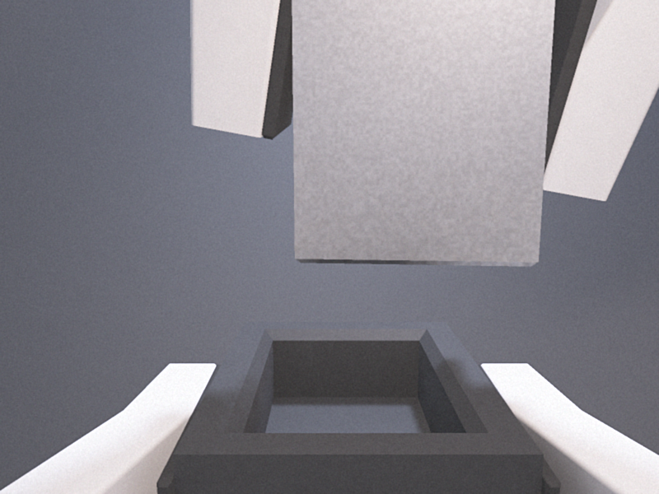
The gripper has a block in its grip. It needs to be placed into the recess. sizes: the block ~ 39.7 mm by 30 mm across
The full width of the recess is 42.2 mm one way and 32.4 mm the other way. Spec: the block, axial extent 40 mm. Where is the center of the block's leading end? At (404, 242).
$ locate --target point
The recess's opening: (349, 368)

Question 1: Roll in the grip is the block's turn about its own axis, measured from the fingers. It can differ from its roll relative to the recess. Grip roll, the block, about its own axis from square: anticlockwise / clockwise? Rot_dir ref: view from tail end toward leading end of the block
clockwise
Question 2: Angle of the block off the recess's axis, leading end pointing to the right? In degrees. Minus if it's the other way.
0.0
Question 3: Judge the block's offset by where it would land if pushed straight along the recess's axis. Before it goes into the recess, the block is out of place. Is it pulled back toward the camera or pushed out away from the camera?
Pulled back
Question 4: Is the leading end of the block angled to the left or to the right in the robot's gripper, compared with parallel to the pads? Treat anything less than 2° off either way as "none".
right
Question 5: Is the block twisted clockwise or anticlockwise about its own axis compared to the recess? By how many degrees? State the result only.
4.6° clockwise
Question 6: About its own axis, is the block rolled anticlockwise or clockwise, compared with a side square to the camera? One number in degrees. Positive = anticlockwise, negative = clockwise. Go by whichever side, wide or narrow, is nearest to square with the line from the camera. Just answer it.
3.7
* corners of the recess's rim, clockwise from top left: (272, 331), (419, 331), (470, 425), (240, 425)
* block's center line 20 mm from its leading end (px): (407, 115)
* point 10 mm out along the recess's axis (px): (350, 315)
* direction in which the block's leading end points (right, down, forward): [0.00, 0.99, 0.16]
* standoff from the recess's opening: 24.0 mm
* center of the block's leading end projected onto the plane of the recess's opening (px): (401, 382)
